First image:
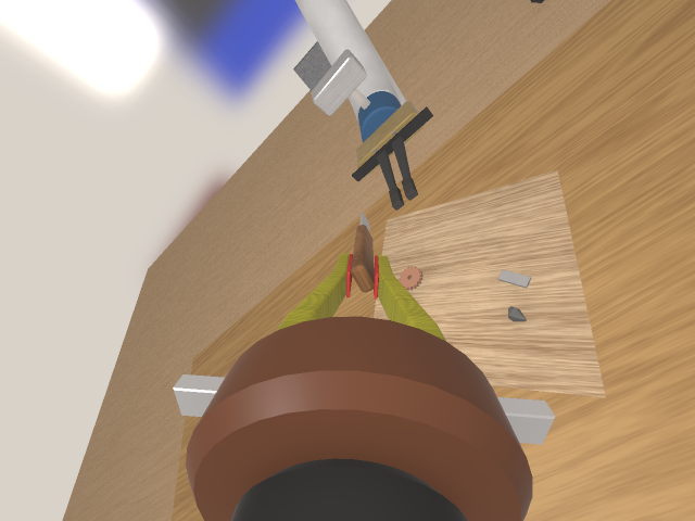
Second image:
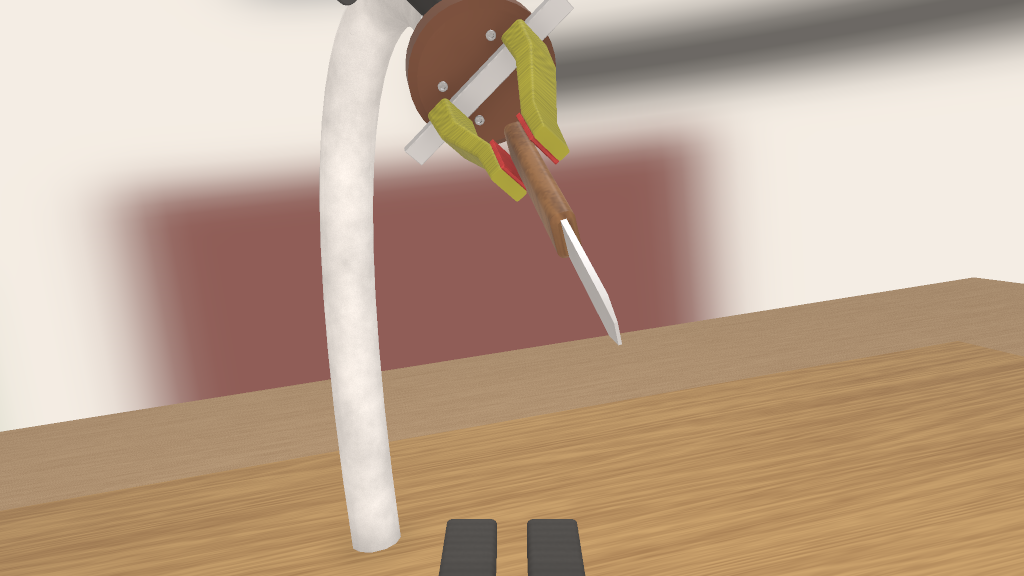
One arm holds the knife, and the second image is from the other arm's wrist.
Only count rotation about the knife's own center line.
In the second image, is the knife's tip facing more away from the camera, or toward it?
Toward
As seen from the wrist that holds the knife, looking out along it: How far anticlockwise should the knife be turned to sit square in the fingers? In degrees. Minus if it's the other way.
-29
